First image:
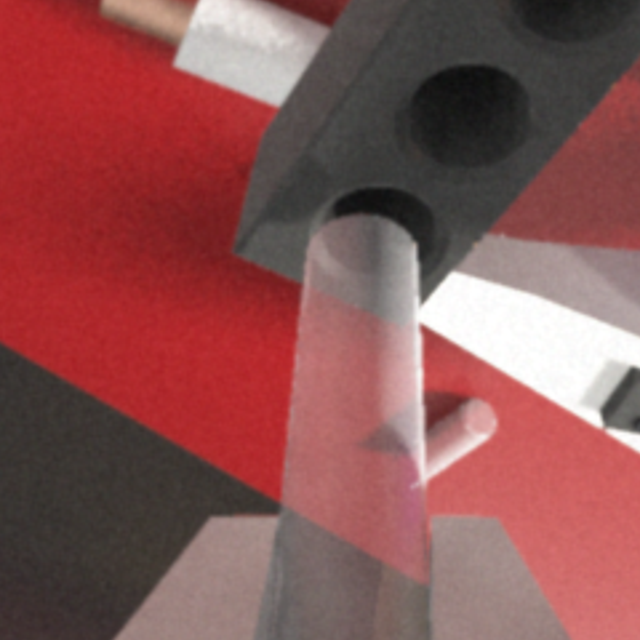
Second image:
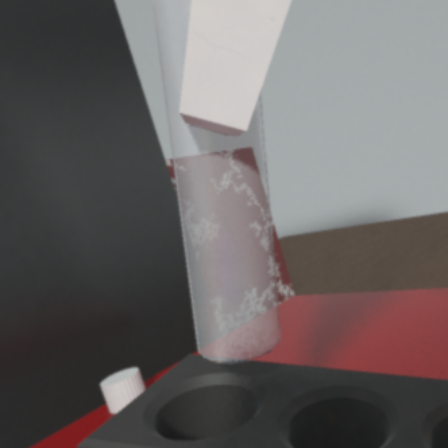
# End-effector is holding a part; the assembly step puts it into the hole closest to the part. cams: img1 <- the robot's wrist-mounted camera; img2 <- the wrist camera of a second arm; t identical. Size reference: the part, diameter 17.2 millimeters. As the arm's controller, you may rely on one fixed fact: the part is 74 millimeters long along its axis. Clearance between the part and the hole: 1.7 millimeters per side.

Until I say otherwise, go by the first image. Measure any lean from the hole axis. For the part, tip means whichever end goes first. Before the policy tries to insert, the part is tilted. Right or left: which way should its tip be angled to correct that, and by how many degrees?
Right, 1.6 degrees

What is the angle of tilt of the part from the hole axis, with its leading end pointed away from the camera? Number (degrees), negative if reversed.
-2.5

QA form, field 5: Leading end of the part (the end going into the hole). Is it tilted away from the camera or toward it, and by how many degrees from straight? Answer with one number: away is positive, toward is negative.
-2.5°

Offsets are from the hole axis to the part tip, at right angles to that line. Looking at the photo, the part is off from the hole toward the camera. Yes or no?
Yes

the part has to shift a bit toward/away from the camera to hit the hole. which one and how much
away, 7 mm

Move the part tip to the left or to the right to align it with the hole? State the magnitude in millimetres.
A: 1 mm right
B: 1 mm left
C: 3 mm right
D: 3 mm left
C

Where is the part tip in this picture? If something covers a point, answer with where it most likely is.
x=362, y=250

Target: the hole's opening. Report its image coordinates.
x=379, y=239

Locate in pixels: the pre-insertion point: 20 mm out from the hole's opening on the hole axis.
x=375, y=329

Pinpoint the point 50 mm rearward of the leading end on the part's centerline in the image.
x=351, y=577

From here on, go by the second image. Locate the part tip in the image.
x=240, y=344

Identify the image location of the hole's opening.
x=207, y=402

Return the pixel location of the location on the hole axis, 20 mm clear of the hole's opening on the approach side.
x=200, y=313

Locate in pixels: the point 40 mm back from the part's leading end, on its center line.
x=221, y=159

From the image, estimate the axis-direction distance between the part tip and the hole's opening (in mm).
11 mm

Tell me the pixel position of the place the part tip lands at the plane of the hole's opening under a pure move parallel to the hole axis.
x=243, y=390

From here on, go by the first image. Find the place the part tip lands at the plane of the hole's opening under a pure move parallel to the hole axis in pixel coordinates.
x=365, y=206
